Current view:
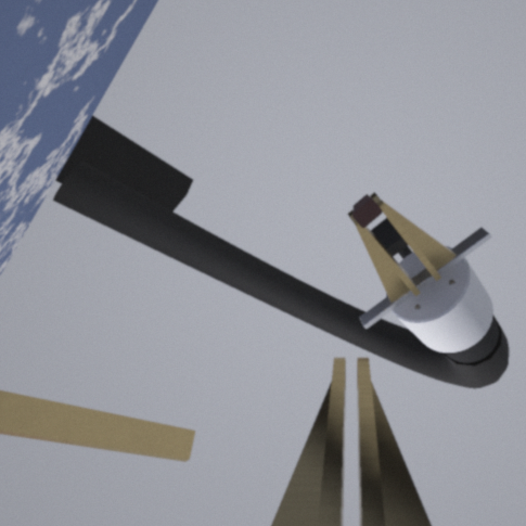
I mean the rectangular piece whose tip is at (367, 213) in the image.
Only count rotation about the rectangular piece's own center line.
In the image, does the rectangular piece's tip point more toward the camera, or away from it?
toward
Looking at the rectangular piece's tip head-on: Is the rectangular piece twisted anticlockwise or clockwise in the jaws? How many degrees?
2° anticlockwise
